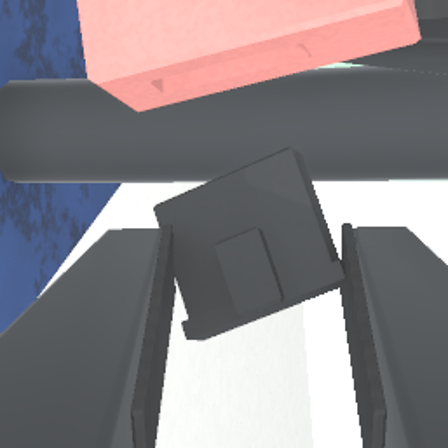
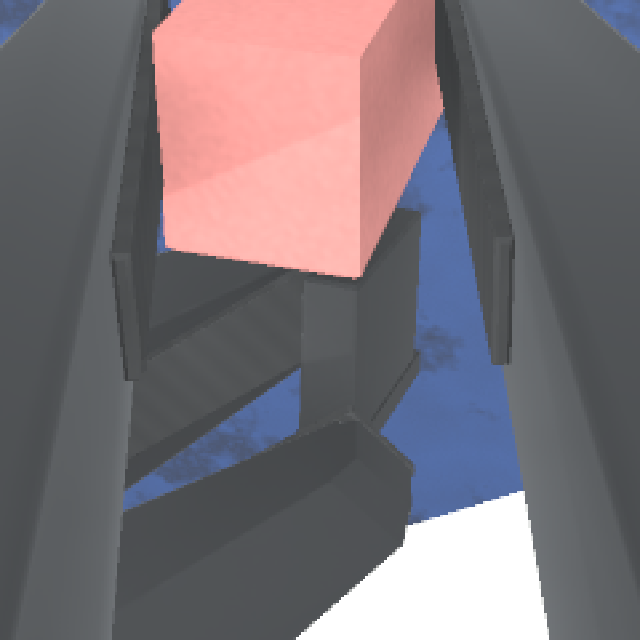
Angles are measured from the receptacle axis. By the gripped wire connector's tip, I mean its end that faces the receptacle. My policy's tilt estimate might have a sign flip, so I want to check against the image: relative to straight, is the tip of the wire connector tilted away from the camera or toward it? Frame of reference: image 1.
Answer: The tip is tilted away from the camera.
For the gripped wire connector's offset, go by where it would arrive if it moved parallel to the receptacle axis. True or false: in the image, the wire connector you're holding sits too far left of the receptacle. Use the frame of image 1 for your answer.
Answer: True
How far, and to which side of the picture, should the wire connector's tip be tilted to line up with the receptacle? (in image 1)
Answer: 10° to the right
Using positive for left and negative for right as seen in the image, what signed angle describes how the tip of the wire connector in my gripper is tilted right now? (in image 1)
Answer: 10°
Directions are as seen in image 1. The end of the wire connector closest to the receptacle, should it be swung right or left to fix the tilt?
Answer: It should be swung right.
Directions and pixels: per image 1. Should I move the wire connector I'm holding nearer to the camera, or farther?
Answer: I should move it nearer.
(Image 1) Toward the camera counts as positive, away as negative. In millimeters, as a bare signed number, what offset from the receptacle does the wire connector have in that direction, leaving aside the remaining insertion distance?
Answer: -2
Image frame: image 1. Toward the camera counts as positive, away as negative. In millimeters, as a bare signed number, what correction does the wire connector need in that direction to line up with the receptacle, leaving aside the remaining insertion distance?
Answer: 2
